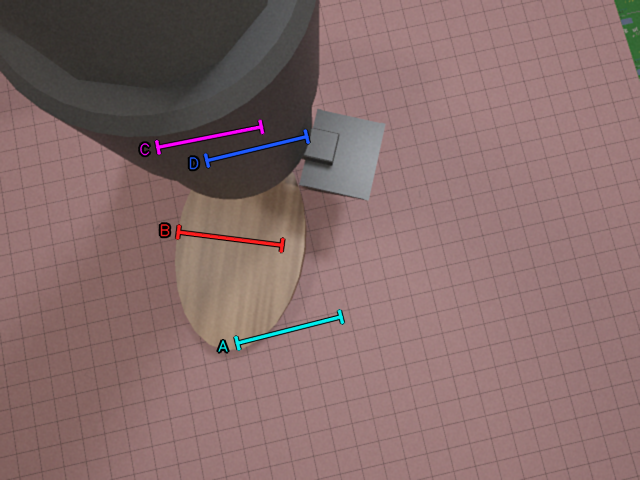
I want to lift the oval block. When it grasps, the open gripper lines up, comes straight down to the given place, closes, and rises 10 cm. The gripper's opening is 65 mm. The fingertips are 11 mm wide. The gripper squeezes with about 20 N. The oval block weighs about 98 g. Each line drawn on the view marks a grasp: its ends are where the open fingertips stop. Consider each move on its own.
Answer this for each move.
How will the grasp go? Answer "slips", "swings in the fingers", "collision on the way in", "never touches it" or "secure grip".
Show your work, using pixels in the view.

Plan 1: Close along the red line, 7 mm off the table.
Open fingertips: (178, 232) and (282, 245)
Way in: a finger hits the oval block at (280, 233).
Answer: collision on the way in

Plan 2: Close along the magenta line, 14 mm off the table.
Open fingertips: (157, 147) and (261, 126)
Way in: clear.
Between the pads: nothing. They close 5 mm to the side of it.
Answer: never touches it
